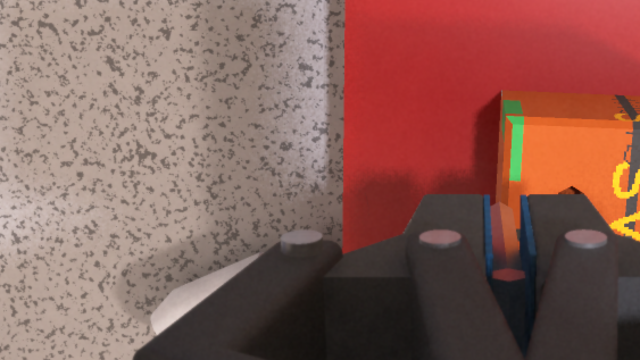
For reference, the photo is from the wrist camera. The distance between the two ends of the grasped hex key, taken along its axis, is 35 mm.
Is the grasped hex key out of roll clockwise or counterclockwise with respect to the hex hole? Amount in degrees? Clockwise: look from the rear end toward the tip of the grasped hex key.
Counterclockwise, 3°
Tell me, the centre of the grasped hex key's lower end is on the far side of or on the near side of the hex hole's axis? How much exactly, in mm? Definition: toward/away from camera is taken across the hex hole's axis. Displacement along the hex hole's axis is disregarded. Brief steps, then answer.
Tip at [499, 215], hex hole at [570, 200]
Gap along the axis ≈ 10.5 mm
Pushed straight in, it lands at [497, 195]
Its miss has a component of 19.6 px to the near side
Scale that way ≈ 5.86 px/mm
Offset = 19.6 / 5.86 = 3.3 mm
Answer: Near side, 3.3 mm
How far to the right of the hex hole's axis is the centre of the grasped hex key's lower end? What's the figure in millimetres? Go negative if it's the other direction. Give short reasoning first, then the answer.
Tip at [499, 215], hex hole at [570, 200]
Gap along the axis ≈ 10.5 mm
Pushed straight in, it lands at [497, 195]
Its miss has a component of 71.1 px left
Scale that way ≈ 6.16 px/mm
Offset = 71.1 / 6.16 = 11.5 mm
Answer: -11.5
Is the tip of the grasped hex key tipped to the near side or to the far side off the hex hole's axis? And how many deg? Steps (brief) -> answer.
If it were straight, the grasped hex key would be seen about 18° from end-on
It's seen about 17° from end-on
Its rear end leans 18 - 17 = 1° to the near side, so its tip points to the far side
Answer: Far side, 1°
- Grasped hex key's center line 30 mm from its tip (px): [507, 284]
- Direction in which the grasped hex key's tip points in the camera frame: [0.01, -0.26, 0.96]
